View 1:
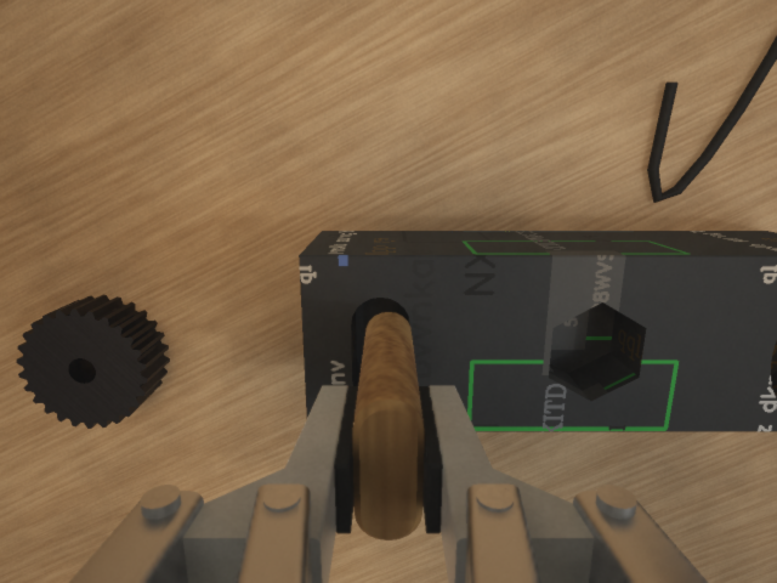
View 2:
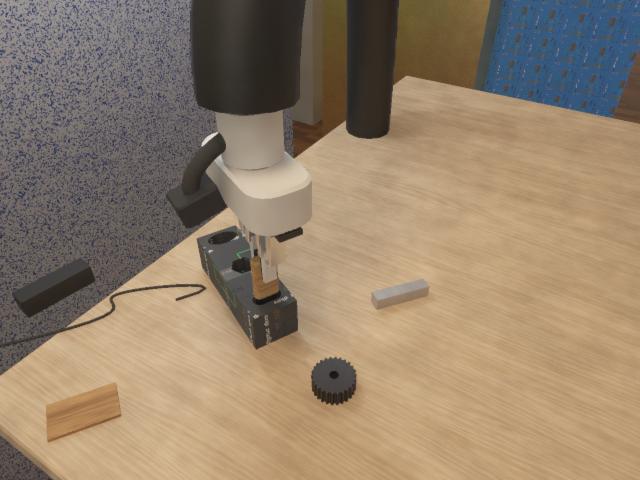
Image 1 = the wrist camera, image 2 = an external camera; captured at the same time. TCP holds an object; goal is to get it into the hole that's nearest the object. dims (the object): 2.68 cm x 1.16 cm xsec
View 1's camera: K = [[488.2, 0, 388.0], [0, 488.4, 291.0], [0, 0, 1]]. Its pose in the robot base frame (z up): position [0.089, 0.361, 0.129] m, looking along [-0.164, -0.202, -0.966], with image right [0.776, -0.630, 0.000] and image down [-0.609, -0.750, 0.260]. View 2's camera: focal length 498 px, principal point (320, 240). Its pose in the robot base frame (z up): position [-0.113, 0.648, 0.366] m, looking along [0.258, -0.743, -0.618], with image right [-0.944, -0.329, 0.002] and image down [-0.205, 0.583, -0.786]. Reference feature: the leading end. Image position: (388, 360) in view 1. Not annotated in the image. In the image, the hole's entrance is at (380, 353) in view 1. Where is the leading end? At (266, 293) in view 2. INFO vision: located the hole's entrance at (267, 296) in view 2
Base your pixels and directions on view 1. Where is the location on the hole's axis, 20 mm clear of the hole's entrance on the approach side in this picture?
(379, 387)
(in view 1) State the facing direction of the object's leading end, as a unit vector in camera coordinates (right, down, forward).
[0.00, -0.26, 0.97]
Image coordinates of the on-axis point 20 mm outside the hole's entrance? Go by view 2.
(265, 282)
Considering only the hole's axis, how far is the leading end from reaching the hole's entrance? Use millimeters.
3 mm
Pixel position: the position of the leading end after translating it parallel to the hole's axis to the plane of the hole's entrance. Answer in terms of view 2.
(266, 295)
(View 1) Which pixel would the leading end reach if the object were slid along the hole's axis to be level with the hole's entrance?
(388, 355)
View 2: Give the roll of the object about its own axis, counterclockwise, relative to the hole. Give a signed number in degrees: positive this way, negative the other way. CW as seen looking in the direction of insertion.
0
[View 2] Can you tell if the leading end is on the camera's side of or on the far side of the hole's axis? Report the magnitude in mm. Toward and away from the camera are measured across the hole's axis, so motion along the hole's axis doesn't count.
Far side, 2 mm
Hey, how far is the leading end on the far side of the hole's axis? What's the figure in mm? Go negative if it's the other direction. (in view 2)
2
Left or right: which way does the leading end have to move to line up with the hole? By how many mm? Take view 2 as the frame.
0 mm
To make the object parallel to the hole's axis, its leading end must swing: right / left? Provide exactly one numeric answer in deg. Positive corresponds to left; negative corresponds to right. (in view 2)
0
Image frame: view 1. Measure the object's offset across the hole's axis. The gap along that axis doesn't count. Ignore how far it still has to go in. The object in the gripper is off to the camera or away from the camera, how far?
Away from the camera, 1 mm.
